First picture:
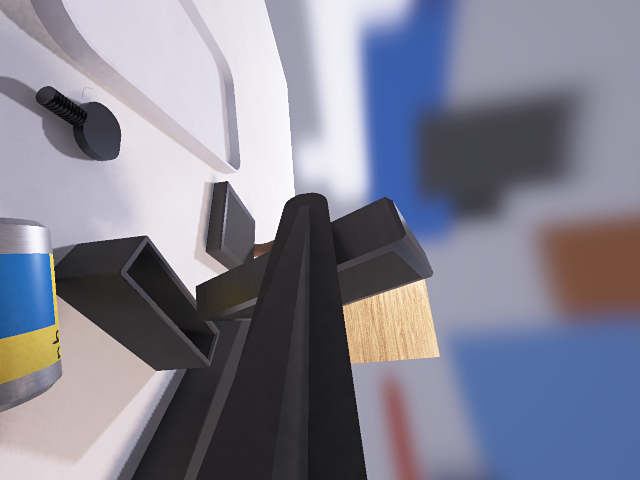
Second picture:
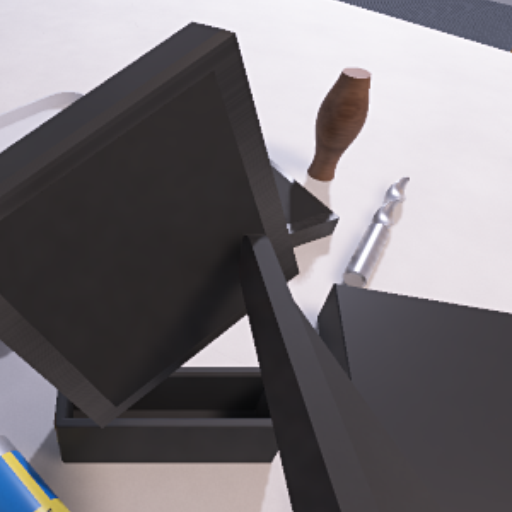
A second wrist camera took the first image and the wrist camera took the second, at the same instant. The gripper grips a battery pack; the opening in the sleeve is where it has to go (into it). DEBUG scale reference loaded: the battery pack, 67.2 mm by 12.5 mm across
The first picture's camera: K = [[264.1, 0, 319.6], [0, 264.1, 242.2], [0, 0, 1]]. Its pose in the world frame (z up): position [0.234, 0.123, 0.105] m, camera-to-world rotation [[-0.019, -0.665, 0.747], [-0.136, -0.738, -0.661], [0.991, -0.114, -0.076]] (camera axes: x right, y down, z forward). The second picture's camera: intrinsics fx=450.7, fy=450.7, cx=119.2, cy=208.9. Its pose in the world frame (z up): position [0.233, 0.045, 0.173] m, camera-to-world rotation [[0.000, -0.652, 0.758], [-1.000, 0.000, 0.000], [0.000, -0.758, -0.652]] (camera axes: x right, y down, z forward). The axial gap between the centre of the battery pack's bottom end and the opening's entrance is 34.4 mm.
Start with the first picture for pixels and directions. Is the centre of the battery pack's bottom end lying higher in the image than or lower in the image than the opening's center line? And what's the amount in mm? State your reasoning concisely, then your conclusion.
Leading end at (257, 307), opening at (183, 310)
Gap along the axis ≈ 34.4 mm
Pushed straight in, it lands at (186, 314)
Its miss has a component of 4.8 px toward the bottom of the picture
Scale that way ≈ 2.21 px/mm
Offset = 4.8 / 2.21 = 2.2 mm
Answer: Lower, 2.2 mm

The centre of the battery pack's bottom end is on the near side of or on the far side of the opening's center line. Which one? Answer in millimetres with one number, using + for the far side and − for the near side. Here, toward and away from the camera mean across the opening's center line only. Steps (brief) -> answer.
The first picture: leading end at (257, 307), opening at (183, 310)
The second picture: leading end at (192, 335), opening at (171, 394)
Let g be the gap along the axis, d the offset away from the first picture's camera, and s the offset downward in the first picture
s ≈ 2.2 mm
In the first picture it looks 30.5 mm out along the axis: 0.84 g + 0.54 d = 30.5
In the second picture it looks 3.4 mm across the axis (right is positive): 0.65 d + 0.76 s = 3.4
Solving: g = 34.6 mm, d = 2.7 mm
Answer: 2.7

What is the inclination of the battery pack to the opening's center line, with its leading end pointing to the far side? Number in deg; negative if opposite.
21

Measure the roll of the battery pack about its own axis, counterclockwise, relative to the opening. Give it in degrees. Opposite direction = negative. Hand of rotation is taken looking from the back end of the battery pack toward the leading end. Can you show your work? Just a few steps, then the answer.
Across its leading end, its midline runs from (256, 297) to (259, 318)
Matched to the opening, that would run from (259, 298) to (255, 317)
So it's rolled about 28° counterclockwise
Answer: 28

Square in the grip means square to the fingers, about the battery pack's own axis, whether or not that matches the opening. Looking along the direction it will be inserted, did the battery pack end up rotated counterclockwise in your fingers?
Yes
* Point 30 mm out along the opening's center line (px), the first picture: (246, 303)
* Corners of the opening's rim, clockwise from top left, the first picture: (147, 245), (216, 334), (209, 358), (129, 272)
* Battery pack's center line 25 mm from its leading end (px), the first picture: (302, 290)
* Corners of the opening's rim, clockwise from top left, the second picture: (68, 374), (269, 374), (281, 416), (64, 416)
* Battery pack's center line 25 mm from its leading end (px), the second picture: (161, 284)
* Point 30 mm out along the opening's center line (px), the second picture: (178, 343)
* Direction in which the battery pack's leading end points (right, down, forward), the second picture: [0.40, 0.67, 0.62]
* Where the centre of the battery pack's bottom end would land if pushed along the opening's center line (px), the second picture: (181, 395)
